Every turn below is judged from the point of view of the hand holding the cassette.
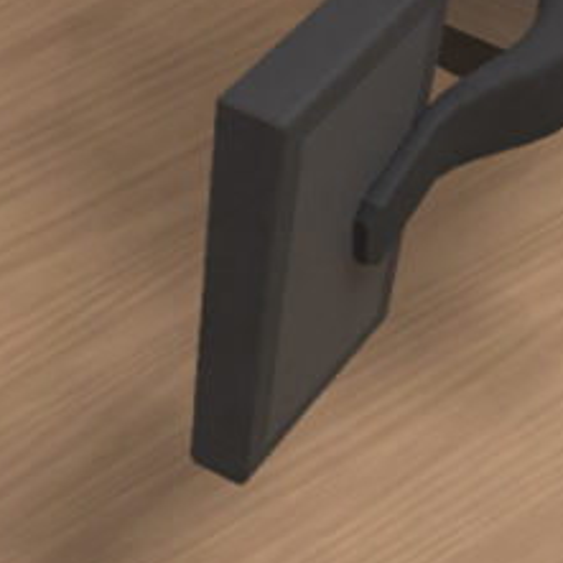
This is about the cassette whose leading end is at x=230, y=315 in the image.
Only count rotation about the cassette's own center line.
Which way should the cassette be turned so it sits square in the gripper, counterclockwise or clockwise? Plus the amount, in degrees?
0.0 deg
